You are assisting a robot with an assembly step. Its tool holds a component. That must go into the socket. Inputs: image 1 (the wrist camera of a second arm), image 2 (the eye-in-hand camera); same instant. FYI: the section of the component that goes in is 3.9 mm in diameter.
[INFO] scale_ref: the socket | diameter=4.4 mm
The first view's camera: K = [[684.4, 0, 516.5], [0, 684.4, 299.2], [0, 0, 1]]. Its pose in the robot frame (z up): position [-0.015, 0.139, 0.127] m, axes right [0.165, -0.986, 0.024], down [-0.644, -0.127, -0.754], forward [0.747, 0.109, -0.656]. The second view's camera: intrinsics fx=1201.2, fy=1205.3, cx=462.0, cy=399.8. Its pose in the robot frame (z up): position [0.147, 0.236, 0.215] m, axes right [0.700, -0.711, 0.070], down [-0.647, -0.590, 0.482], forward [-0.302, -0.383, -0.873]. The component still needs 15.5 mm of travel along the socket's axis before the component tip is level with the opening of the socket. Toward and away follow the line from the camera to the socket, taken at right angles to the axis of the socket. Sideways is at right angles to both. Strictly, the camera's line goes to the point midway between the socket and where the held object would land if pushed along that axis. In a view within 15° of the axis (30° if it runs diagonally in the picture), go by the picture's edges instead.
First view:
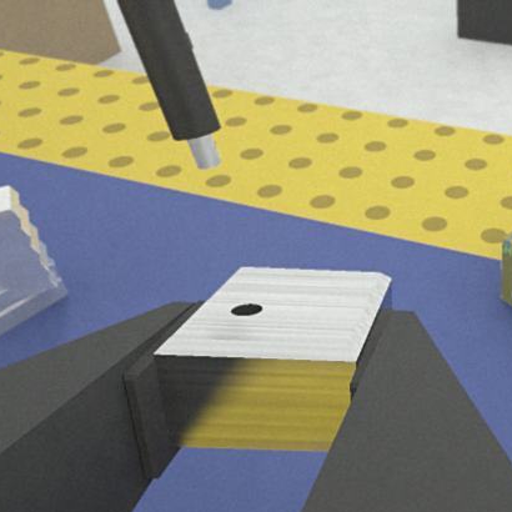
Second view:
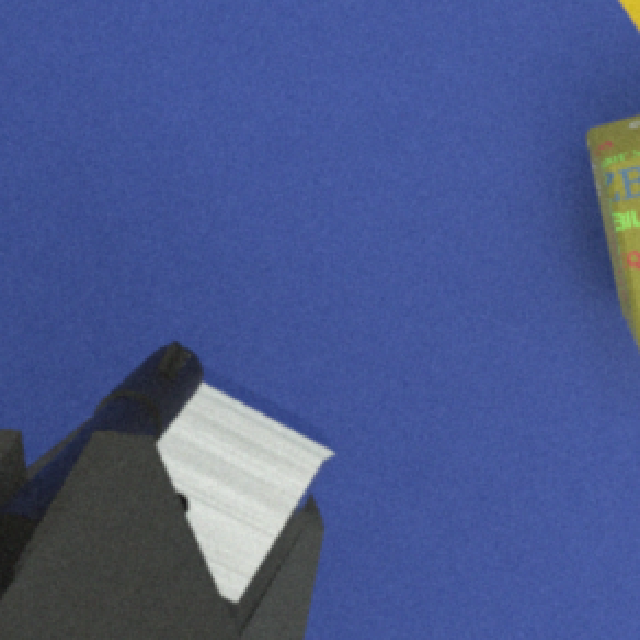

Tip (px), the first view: (210, 165)
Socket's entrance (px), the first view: (247, 309)
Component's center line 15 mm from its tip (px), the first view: (173, 72)
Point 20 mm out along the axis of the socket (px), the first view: (230, 172)
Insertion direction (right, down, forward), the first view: [-0.05, 0.92, 0.40]
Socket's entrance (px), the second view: (175, 505)
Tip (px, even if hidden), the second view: (182, 364)
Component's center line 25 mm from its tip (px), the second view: (140, 410)
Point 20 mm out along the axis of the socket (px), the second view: (180, 554)
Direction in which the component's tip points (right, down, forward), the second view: [-0.03, -0.24, 0.97]
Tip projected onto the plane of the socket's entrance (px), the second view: (177, 340)
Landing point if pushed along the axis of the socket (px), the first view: (221, 254)

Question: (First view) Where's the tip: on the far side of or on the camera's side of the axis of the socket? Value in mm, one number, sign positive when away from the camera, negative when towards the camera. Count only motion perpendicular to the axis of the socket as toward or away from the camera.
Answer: 25.3

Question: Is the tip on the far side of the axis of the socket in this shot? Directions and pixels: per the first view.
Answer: Yes

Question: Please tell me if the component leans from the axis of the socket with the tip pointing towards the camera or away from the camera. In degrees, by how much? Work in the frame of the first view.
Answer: 1 degree away

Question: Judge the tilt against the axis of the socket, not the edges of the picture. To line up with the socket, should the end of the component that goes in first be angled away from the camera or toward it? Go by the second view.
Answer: toward

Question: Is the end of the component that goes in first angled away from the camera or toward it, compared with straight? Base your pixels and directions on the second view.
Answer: away
